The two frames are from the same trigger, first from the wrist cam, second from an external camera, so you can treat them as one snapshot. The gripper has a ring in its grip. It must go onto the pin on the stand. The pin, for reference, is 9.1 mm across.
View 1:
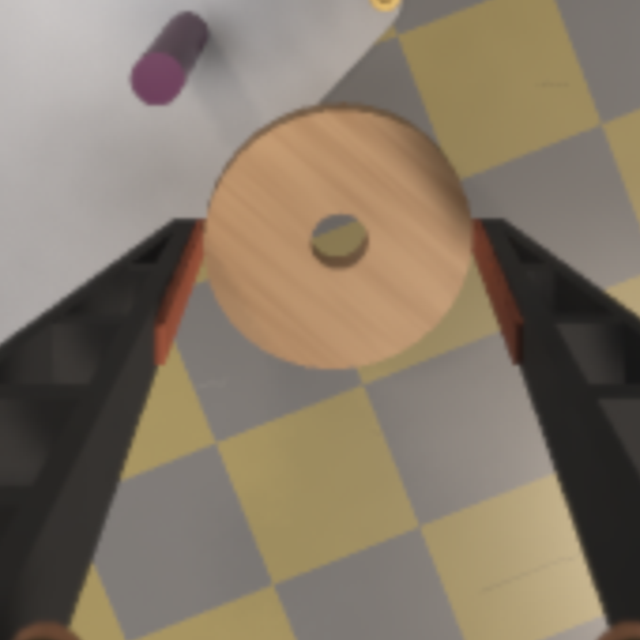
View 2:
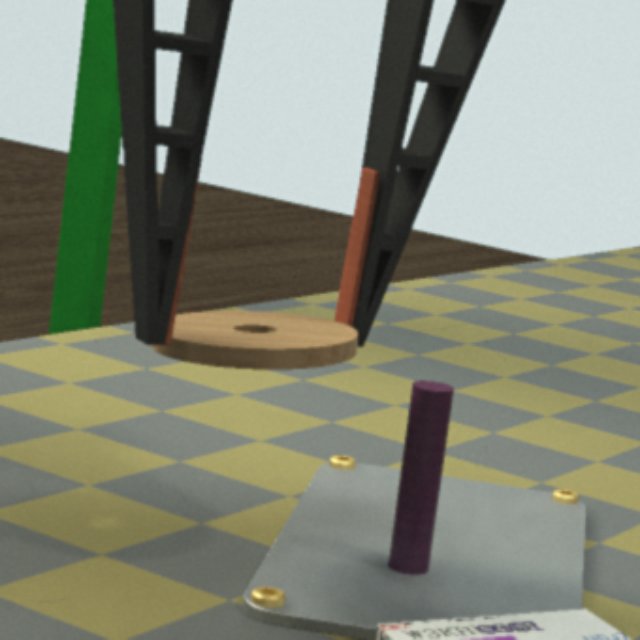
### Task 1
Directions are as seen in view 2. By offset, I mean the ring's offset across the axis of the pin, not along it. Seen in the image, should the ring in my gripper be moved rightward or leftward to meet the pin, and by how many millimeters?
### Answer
Rightward, 39.2 mm
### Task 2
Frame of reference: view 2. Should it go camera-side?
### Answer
Yes.
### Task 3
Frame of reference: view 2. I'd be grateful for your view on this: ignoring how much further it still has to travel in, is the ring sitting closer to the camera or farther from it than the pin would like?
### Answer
farther
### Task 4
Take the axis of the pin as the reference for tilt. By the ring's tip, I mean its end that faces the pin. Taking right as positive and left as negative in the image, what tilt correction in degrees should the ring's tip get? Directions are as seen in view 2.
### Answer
-4.3°
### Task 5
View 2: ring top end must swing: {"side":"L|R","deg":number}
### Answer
{"side":"R","deg":4.3}
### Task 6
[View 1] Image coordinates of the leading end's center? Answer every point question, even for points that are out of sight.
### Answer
[337, 229]
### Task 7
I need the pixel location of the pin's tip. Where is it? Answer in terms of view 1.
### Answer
[157, 79]
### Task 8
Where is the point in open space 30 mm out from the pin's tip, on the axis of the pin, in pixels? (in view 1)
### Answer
[124, 130]
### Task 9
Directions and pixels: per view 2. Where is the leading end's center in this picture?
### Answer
[254, 349]
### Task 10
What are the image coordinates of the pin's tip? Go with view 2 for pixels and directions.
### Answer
[433, 386]
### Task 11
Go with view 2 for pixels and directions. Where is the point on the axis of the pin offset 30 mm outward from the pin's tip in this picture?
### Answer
[452, 249]
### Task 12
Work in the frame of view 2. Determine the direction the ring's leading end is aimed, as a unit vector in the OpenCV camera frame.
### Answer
[-0.06, 0.99, 0.10]
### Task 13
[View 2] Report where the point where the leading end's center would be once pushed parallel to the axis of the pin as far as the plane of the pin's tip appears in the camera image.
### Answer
[252, 361]
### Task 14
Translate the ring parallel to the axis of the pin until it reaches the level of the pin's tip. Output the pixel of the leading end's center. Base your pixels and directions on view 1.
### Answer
[337, 223]
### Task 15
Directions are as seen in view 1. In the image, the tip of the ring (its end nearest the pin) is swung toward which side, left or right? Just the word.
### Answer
left
